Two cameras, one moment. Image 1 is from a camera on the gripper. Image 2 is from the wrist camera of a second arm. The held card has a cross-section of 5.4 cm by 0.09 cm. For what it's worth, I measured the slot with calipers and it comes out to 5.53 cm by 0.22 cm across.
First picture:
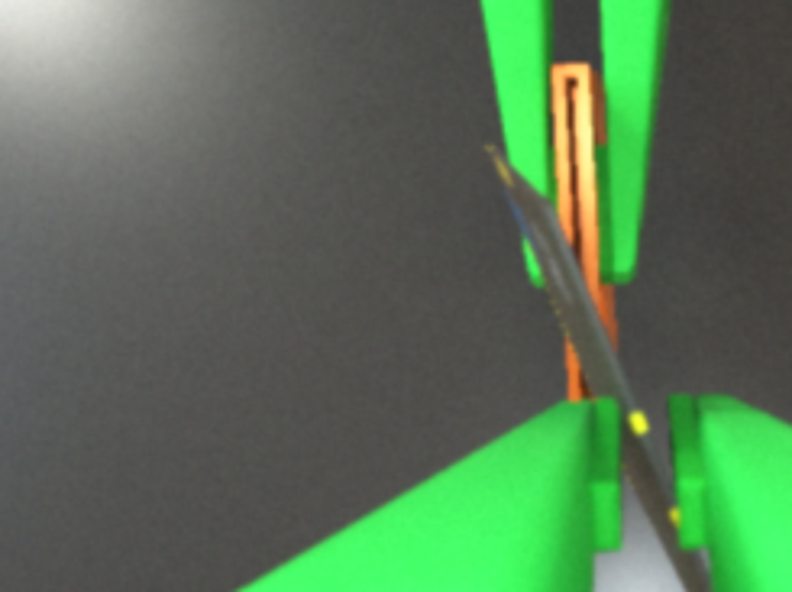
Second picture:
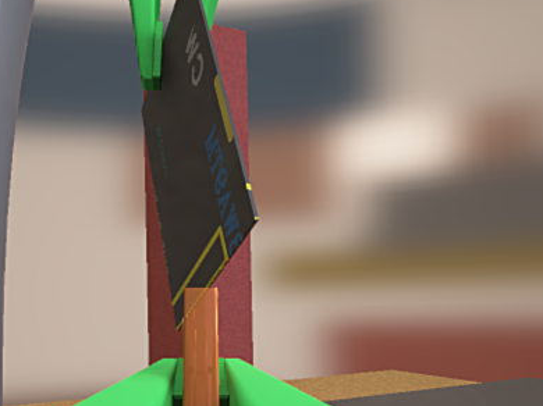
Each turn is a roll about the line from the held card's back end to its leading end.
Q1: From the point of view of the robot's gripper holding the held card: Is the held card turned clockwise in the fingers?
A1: No
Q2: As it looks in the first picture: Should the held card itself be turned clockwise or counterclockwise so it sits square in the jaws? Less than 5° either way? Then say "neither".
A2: Clockwise
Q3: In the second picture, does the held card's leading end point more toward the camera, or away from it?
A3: Toward
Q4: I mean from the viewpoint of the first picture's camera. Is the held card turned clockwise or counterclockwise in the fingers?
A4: Counterclockwise
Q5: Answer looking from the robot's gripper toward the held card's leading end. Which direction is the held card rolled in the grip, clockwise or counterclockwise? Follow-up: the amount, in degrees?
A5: 20° counterclockwise
